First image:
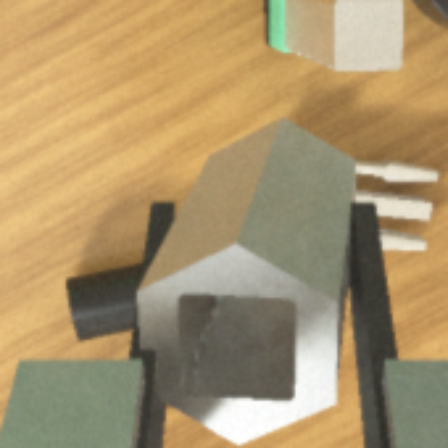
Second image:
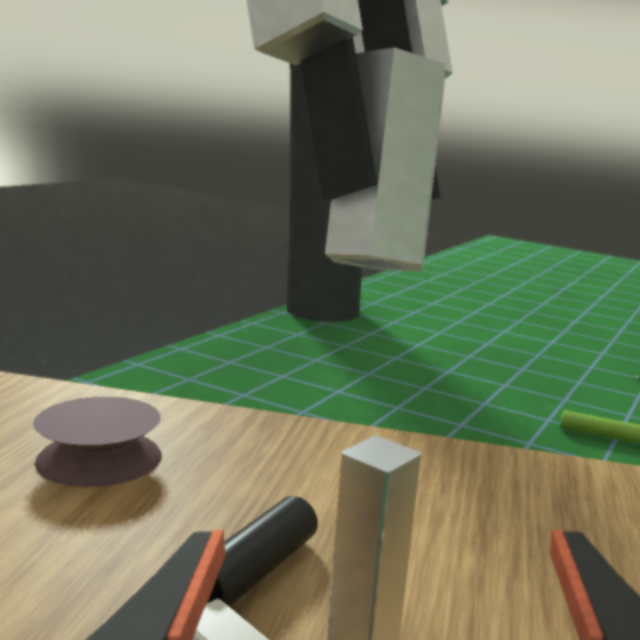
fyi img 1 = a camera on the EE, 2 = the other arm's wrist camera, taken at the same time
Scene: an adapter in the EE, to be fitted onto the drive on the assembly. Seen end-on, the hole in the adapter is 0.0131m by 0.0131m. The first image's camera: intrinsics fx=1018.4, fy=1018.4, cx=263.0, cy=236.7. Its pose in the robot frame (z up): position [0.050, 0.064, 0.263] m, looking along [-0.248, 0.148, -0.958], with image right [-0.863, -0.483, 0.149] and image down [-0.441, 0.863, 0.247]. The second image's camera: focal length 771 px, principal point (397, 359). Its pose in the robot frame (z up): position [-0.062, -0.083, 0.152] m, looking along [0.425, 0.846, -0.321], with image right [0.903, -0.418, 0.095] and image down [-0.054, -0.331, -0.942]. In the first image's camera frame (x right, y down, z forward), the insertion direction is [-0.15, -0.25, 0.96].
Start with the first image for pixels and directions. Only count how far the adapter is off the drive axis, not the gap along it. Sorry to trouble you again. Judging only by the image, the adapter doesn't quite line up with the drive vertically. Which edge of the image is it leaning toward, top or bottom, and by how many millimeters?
Bottom, 22.0 mm
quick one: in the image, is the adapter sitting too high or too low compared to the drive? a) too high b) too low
b
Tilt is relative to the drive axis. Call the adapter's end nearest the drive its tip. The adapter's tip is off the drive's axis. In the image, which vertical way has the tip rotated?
Up
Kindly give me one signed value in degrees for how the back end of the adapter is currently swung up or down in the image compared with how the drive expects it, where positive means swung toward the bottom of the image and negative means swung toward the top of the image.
+9°
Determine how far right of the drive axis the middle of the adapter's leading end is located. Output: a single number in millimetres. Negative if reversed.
-21.6
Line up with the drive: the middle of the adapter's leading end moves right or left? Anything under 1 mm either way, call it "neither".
Right
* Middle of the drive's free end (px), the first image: (368, 35)
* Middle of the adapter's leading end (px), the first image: (282, 196)
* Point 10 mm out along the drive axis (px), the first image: (383, 38)
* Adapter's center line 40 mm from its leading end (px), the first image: (244, 322)
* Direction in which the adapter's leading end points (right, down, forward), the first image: [0.13, -0.40, 0.91]
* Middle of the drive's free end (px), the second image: (381, 452)
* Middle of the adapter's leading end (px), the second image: (375, 263)
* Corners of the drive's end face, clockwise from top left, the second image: (339, 452), (375, 435), (422, 453), (388, 472)
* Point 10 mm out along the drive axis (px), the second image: (385, 409)
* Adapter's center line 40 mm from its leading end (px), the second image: (395, 94)
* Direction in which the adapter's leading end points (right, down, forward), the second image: [-0.12, 0.99, 0.01]
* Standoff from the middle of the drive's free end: 34.1 mm
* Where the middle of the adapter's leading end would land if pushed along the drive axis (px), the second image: (363, 398)
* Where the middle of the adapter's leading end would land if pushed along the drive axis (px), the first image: (251, 158)
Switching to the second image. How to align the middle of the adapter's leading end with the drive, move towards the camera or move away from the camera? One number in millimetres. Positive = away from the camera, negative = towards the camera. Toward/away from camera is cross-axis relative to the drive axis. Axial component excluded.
-30.3
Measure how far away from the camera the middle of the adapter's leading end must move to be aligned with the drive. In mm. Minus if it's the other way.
-30.3
